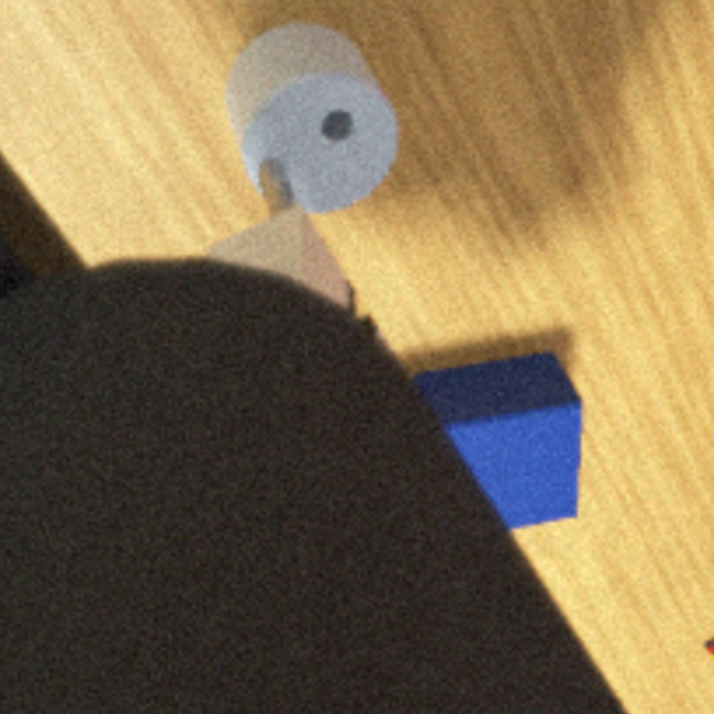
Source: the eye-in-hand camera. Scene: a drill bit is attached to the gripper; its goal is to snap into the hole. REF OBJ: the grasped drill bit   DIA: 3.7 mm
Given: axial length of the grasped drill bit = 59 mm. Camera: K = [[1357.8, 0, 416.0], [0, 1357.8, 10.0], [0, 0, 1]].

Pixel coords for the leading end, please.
x=270, y=169

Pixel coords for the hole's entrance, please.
x=338, y=126

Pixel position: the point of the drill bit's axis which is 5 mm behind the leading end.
x=275, y=186

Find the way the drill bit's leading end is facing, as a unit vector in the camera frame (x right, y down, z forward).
[-0.24, -0.33, 0.92]

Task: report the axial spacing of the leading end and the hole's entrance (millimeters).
1 mm

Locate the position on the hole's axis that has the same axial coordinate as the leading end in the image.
x=340, y=131

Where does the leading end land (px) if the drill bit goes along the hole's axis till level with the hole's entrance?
x=268, y=165

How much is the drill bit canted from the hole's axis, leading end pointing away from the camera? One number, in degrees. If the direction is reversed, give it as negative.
1

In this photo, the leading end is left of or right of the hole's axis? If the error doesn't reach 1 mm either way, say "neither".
Left

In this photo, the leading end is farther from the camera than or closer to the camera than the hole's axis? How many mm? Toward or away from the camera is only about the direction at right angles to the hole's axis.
Farther, 1 mm

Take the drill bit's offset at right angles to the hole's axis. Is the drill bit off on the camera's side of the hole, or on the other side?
the other side

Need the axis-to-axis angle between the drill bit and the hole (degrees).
2°
